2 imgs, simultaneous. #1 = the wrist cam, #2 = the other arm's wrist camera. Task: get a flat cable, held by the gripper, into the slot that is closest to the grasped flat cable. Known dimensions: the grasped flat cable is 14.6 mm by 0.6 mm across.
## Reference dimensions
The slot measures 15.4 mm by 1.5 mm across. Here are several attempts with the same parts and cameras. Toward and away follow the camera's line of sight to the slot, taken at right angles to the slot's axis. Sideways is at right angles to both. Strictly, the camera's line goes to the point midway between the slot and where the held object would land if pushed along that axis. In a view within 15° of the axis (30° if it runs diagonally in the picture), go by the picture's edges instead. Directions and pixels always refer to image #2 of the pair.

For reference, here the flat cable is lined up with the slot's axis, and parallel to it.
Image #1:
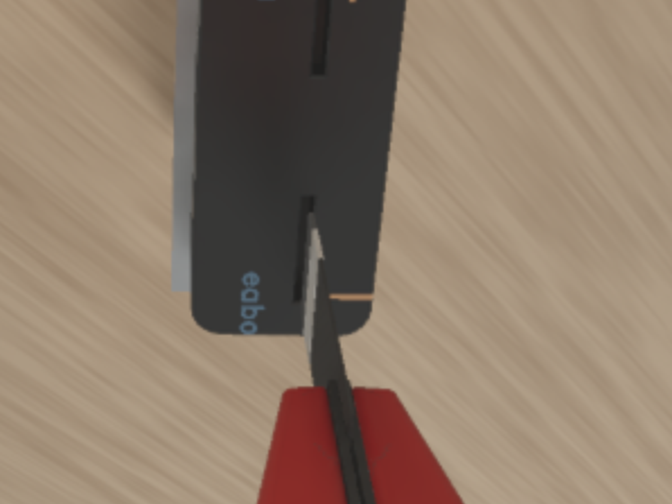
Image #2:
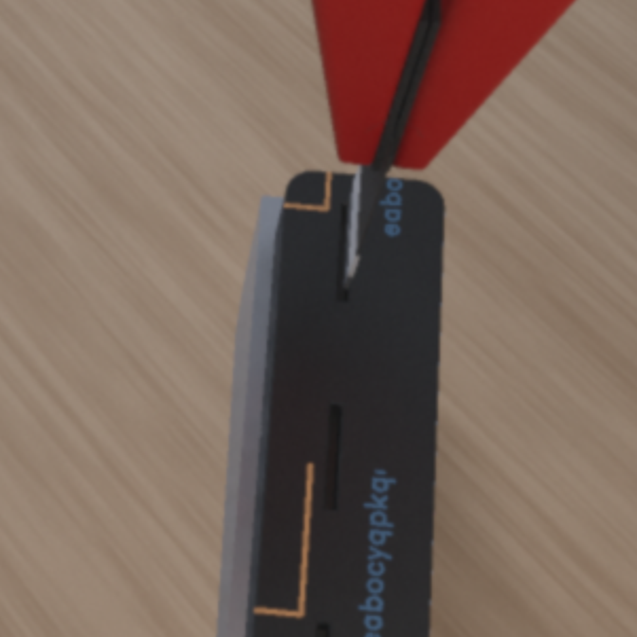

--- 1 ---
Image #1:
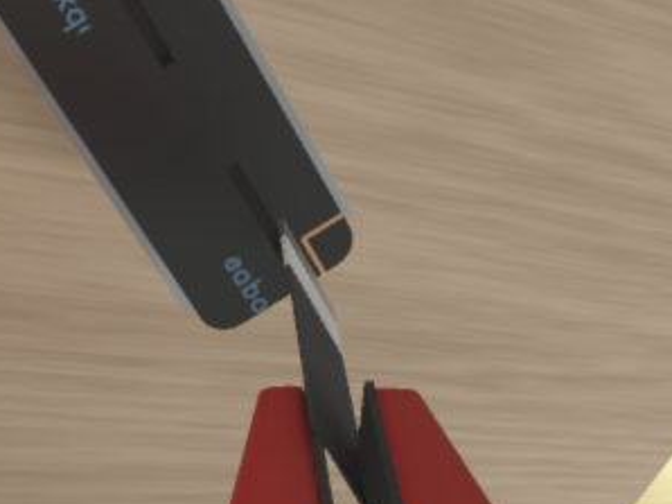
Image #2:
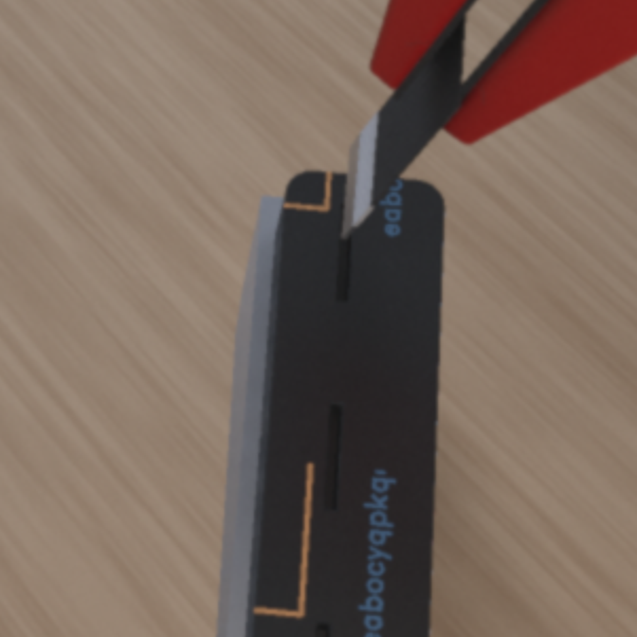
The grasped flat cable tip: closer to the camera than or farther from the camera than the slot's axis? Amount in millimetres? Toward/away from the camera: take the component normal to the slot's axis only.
3.6 mm farther

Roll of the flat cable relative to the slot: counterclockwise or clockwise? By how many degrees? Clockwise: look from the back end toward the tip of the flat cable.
1° clockwise

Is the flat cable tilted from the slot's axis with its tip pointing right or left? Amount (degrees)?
13° left

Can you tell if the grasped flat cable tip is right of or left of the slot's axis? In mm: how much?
2.2 mm left

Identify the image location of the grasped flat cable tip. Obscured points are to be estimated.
[348, 192]

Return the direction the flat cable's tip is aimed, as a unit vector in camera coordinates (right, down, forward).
[-0.20, 0.32, 0.93]

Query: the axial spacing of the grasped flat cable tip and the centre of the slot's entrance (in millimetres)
10.2

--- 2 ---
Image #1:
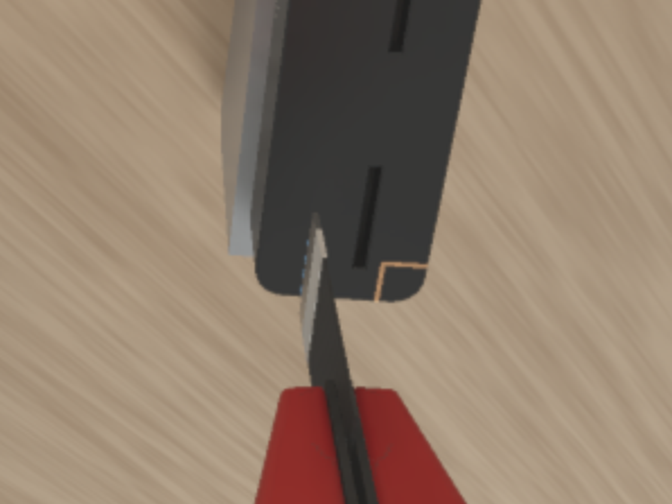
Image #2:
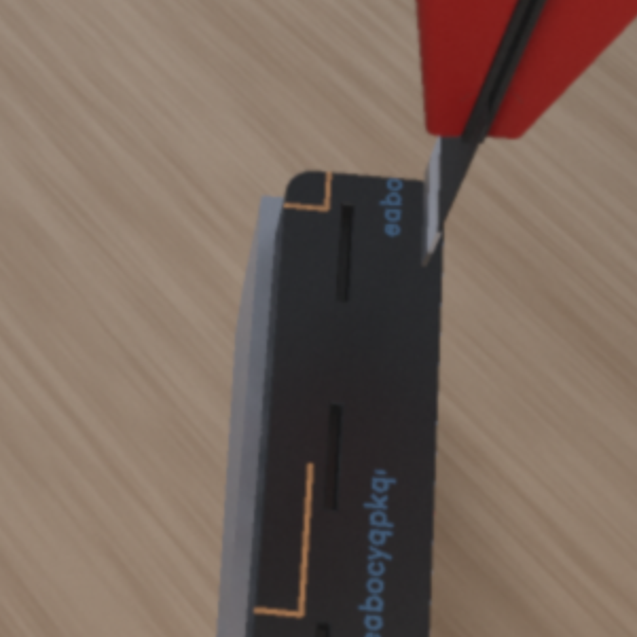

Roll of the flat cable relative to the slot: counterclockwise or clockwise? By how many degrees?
0°

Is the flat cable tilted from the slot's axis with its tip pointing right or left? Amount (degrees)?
0°

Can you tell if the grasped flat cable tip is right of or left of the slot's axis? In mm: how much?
8.8 mm right

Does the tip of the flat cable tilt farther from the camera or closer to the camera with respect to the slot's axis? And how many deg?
0°

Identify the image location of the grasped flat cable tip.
[425, 218]

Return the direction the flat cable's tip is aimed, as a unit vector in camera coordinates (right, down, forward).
[0.02, 0.35, 0.94]

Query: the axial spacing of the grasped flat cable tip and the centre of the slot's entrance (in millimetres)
12.0

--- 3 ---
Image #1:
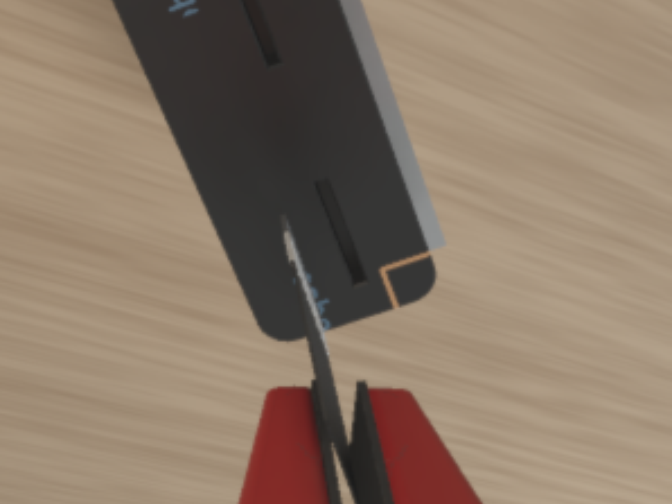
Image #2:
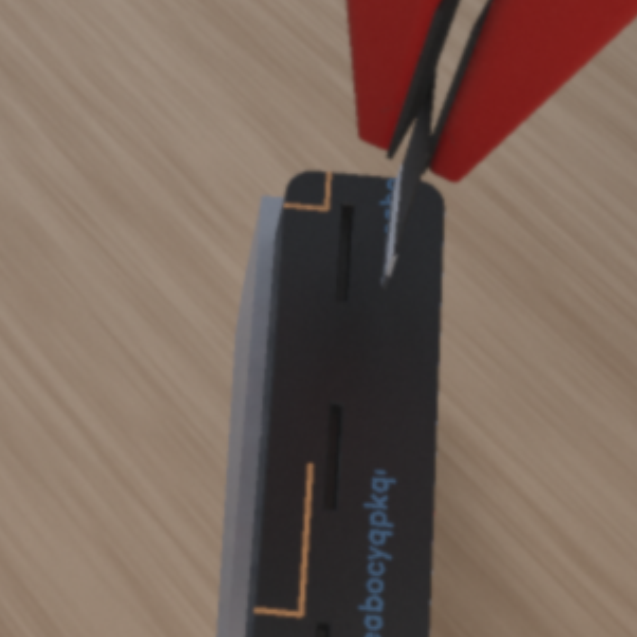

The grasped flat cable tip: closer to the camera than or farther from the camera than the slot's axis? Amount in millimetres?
3.3 mm farther

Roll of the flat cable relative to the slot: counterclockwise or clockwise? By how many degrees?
3° clockwise

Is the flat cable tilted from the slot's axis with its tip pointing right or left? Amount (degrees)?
2° right

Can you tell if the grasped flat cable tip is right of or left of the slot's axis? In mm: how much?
5.3 mm right

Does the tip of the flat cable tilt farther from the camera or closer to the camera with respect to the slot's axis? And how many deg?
1° closer

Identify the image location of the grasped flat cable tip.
[388, 243]

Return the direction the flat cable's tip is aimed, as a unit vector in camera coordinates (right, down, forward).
[0.04, 0.37, 0.93]

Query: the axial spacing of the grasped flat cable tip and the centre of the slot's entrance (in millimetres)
0.3
